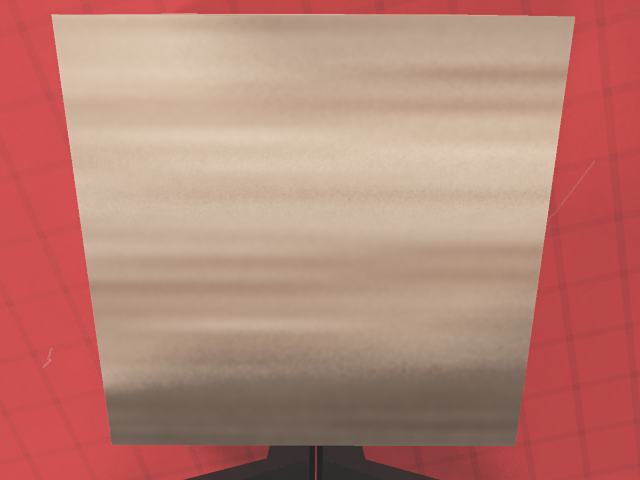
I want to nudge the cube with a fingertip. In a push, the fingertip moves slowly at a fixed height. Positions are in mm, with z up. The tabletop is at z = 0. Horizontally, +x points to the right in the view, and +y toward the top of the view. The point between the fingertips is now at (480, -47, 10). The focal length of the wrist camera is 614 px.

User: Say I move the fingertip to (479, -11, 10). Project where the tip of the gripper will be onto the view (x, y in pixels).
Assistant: (311, 226)

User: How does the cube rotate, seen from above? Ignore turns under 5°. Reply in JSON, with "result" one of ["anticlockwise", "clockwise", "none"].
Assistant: {"result": "none"}

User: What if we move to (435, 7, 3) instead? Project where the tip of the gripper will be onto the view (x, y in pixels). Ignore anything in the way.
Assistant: (41, 111)
